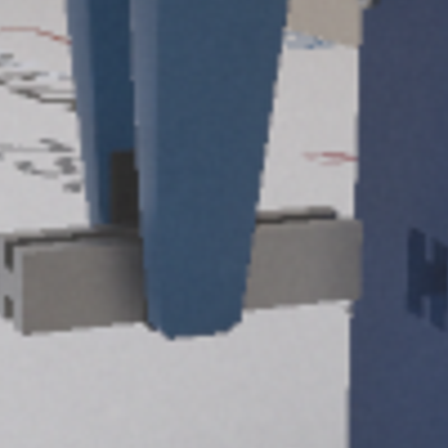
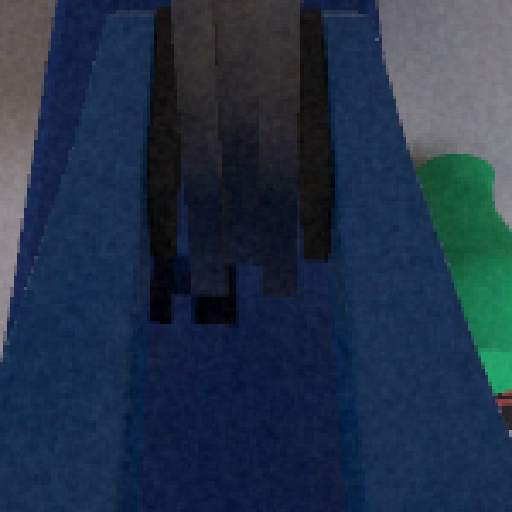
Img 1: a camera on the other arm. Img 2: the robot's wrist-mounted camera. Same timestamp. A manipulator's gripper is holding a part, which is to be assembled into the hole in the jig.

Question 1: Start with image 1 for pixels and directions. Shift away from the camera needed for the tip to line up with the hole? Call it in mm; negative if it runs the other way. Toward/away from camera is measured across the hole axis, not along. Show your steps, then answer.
Image 1: tip at (343, 251), hole at (427, 278)
Image 2: tip at (243, 249), hole at (183, 273)
Let g be the gap along the axis, d the offset away from image 1's camera, and s the offset downward in image 1
s ≈ -4.6 mm
In image 1 it looks 10.5 mm out along the axis: 0.89 g + 0.45 d = 10.5
In image 2 it looks 6.3 mm across the axis (right is positive): 0.98 d - 0.21 s = 6.3
Solving: g = 9.0 mm, d = 5.4 mm
Answer: -5.4
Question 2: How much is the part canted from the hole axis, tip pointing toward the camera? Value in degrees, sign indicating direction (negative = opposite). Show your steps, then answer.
Tip at (343, 251)
30 mm back along its center line: (124, 272)
If it were straight, that would be at (123, 271)
The difference has a component of 1.3 px toward the camera
At about 2.73 px/mm, that's 1.3 / 2.73 = 0.5 mm
Its back end leans asin(0.5 / 30) = 1° that way, so its tip points away from the camera
Answer: -1
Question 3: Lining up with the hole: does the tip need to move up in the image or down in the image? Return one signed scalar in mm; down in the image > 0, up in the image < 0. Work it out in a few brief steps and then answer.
Tip at (343, 251), hole at (427, 278)
Gap along the axis ≈ 9.1 mm
Pushed straight in, it lands at (406, 245)
Its miss has a component of 34.9 px up in the image
Scale that way ≈ 7.53 px/mm
Offset = 34.9 / 7.53 = 4.6 mm
Answer: 4.6
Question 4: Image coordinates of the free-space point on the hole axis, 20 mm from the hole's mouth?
(286, 293)
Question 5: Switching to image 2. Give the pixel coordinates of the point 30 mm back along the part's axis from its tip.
(237, 48)
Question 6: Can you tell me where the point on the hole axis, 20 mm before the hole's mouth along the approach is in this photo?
(177, 157)
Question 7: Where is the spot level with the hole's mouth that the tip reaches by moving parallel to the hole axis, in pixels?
(243, 299)
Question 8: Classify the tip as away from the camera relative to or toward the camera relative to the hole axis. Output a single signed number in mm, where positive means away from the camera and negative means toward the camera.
-3.1
